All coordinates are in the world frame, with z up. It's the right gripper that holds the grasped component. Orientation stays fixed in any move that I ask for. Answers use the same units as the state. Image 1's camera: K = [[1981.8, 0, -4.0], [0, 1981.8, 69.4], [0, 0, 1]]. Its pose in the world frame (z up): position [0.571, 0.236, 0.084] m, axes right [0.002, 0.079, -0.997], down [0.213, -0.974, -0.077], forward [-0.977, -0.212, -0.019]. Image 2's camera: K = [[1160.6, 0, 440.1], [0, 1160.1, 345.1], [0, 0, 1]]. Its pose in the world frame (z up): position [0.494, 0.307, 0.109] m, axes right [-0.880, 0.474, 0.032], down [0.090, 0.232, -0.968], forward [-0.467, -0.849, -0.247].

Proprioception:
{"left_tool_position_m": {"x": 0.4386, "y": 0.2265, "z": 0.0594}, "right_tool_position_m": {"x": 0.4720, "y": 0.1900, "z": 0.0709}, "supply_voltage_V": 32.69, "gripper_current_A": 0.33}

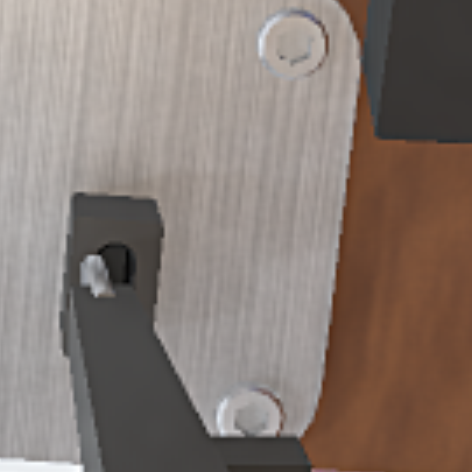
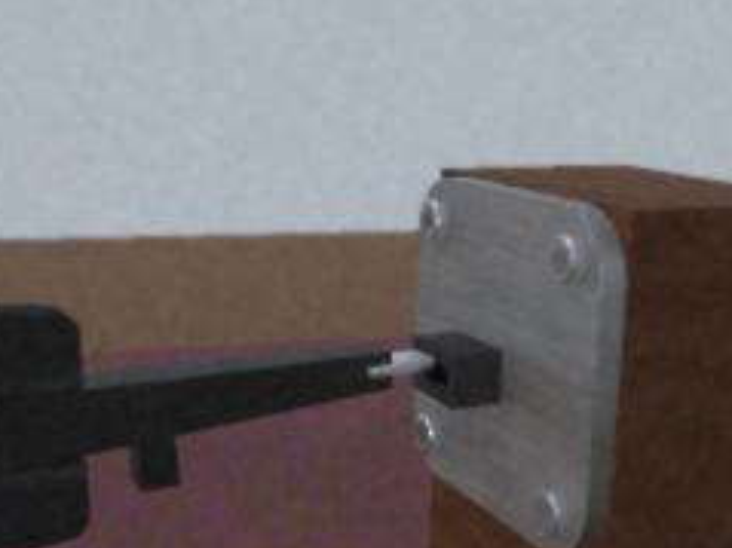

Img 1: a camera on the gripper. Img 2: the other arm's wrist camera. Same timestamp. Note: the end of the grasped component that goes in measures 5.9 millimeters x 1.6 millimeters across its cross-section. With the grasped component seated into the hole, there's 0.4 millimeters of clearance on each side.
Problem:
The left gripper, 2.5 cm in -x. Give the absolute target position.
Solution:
{"x": 0.4136, "y": 0.2265, "z": 0.0594}
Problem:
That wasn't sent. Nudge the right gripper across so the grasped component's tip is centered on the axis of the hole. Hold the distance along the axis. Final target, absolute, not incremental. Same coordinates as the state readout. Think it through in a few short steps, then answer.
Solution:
Now at {"x": 0.4720, "y": 0.1900, "z": 0.0709}
Move by {"x": 0.0000, "y": -0.0002, "z": -0.0016}
x: 0.4720 + 0.0000 = 0.4720
y: 0.1900 - 0.0002 = 0.1898
z: 0.0709 - 0.0016 = 0.0693
So: {"x": 0.4720, "y": 0.1898, "z": 0.0693}
